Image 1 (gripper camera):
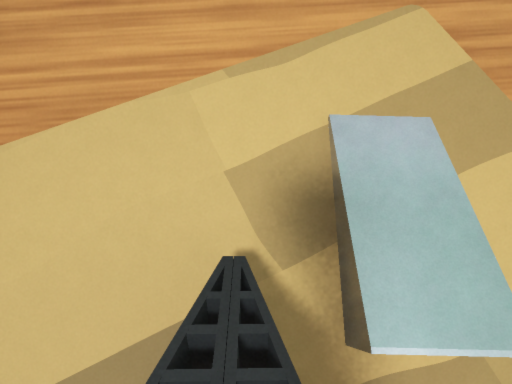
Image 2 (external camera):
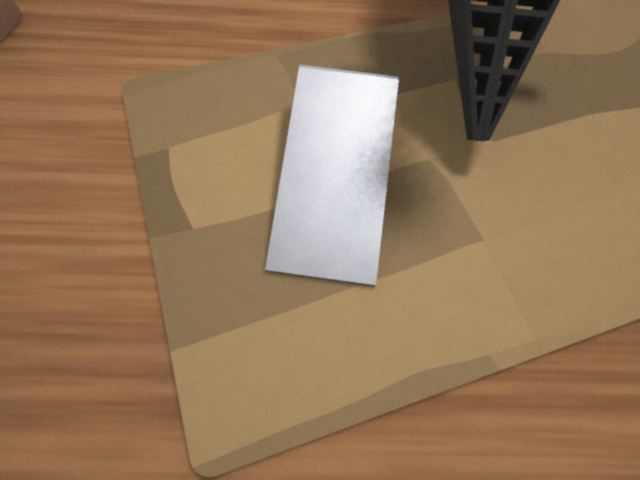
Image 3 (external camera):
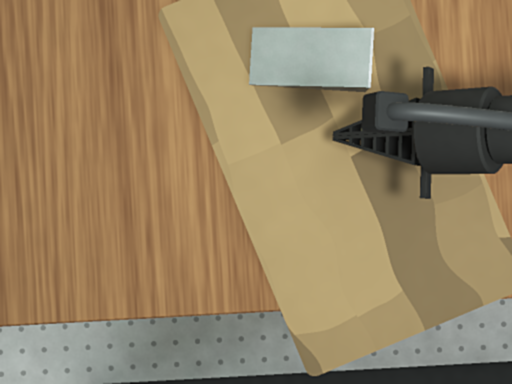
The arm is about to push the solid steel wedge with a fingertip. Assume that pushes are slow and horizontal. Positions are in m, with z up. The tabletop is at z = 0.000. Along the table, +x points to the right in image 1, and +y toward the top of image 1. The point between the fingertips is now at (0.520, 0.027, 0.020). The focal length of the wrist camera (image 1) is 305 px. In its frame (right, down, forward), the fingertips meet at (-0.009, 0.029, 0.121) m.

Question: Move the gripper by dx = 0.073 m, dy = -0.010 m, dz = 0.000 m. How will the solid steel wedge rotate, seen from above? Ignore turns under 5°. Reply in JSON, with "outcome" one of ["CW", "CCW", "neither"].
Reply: {"outcome": "CCW"}

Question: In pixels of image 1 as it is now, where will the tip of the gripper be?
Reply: (423, 293)

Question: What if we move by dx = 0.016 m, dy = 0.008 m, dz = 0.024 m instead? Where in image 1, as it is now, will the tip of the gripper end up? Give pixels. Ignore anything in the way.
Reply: (278, 232)
